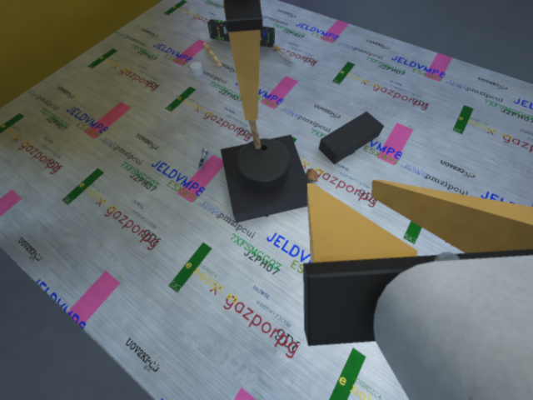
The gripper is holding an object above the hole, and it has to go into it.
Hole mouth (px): (263, 147)
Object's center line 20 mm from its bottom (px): (255, 136)
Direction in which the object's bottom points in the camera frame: [0.10, 0.38, 0.92]
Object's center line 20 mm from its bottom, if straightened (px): (257, 135)
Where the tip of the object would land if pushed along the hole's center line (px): (258, 148)
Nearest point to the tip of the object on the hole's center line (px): (263, 146)

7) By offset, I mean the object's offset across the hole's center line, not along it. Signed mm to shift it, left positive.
-7 mm

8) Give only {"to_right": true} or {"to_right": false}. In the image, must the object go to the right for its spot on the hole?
{"to_right": true}

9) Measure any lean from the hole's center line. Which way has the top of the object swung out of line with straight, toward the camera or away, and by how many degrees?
Toward the camera, 4°

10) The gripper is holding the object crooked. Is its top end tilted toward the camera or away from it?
toward

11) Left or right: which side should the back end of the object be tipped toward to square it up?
Right

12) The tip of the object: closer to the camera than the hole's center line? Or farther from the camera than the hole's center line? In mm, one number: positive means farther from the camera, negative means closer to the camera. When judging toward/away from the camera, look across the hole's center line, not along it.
0
